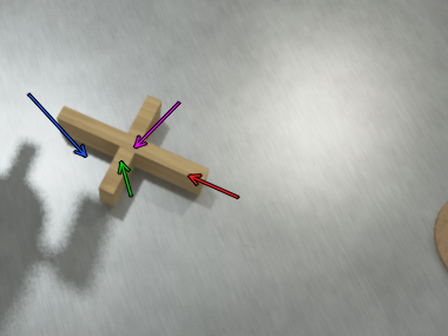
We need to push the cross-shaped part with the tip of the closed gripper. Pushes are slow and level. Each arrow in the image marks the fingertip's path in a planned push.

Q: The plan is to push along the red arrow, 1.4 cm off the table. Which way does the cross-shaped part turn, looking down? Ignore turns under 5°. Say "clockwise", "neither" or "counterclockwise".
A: neither

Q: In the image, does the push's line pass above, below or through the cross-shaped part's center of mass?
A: Through it

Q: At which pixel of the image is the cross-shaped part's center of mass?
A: (131, 150)

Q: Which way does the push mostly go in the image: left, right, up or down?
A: left

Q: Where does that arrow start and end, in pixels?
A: From (237, 197) to (189, 176)
